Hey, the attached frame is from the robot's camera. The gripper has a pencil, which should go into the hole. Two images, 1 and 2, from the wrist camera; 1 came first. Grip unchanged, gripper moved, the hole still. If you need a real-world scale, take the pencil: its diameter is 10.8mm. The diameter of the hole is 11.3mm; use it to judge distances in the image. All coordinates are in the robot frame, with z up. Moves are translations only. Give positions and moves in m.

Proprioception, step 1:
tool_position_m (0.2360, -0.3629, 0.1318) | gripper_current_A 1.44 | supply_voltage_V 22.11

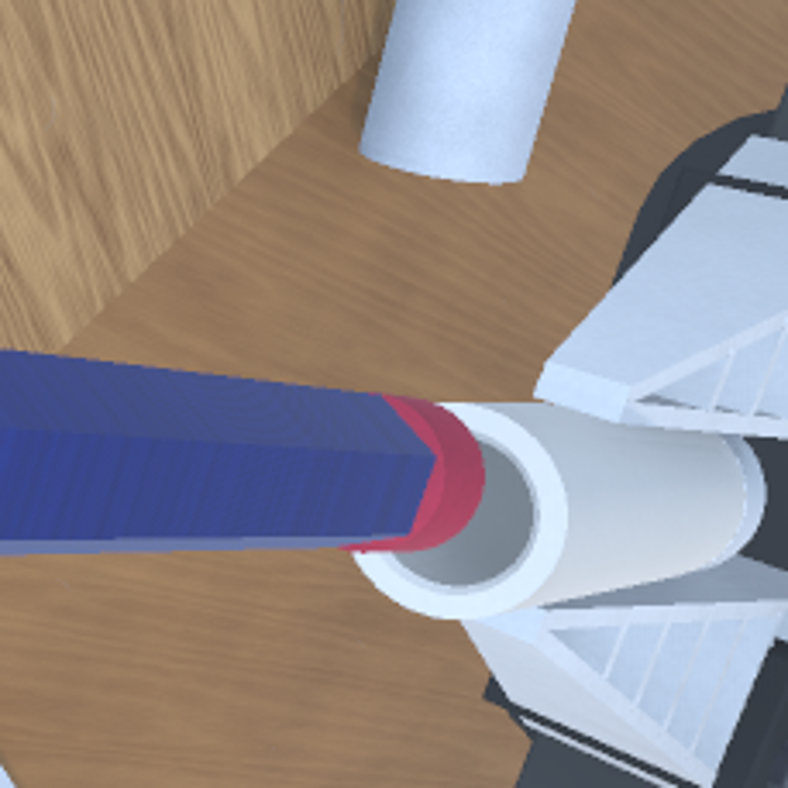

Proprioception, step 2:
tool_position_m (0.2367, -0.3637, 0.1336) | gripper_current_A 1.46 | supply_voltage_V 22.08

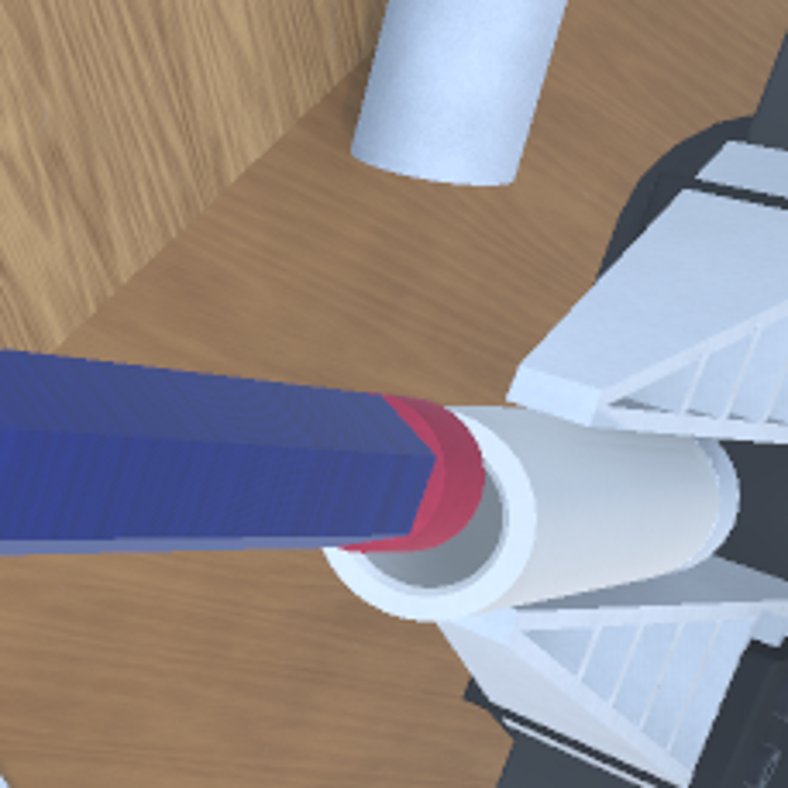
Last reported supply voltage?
22.08 V

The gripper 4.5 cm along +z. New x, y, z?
(0.2367, -0.3637, 0.1786)

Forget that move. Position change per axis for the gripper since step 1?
(0.0007, -0.0008, 0.0018)

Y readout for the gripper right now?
-0.3637
